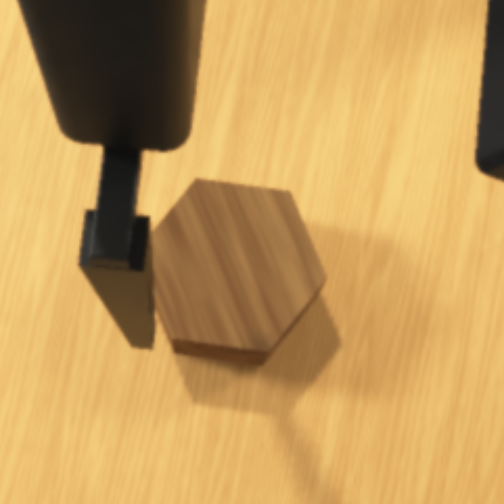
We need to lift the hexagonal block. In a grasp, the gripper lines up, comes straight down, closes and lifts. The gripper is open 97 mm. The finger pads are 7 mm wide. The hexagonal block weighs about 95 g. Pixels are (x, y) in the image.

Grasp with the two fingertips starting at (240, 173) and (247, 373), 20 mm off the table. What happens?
It's held firmly, and lifts cleanly.
